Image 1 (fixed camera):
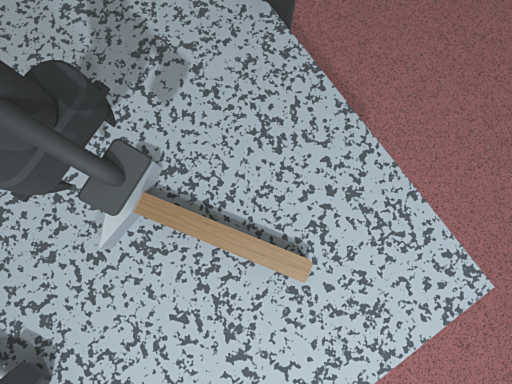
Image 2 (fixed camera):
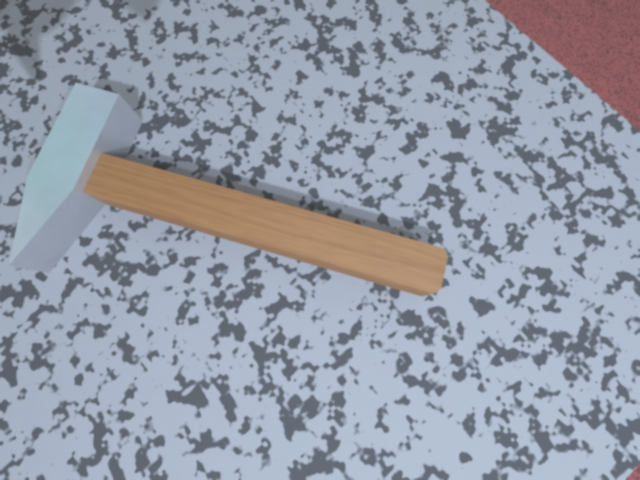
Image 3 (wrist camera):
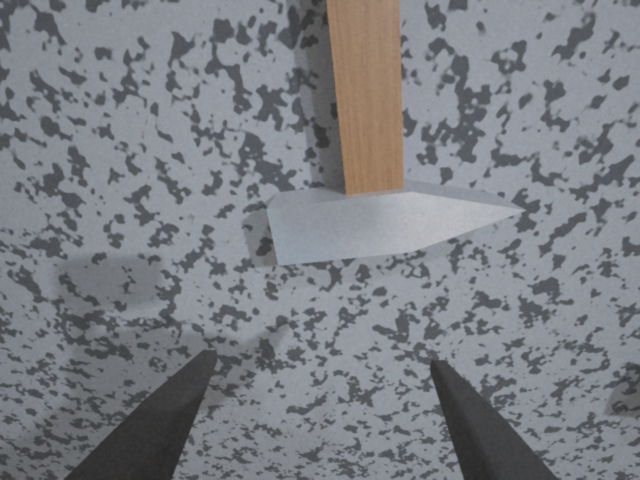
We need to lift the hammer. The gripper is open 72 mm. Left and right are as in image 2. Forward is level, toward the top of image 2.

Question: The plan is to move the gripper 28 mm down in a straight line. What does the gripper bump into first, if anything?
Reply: Nothing
